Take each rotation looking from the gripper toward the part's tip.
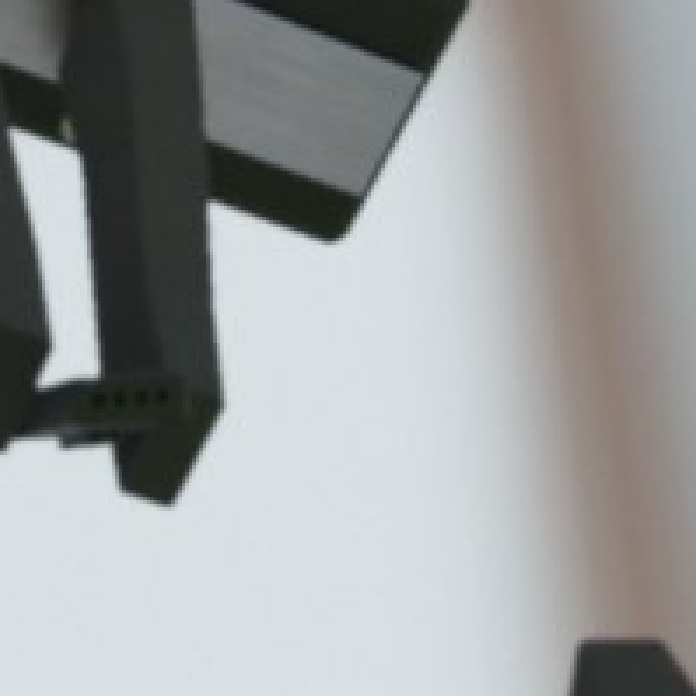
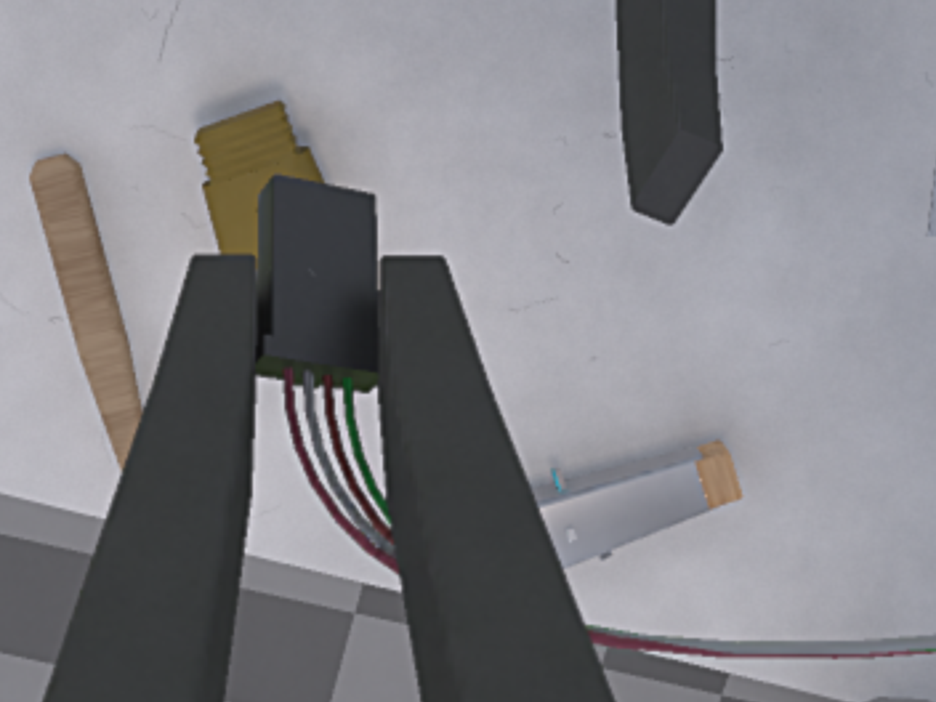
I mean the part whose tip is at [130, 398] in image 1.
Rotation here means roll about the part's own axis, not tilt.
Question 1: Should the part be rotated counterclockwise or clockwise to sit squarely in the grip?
counterclockwise
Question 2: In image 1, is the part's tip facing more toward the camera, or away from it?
toward
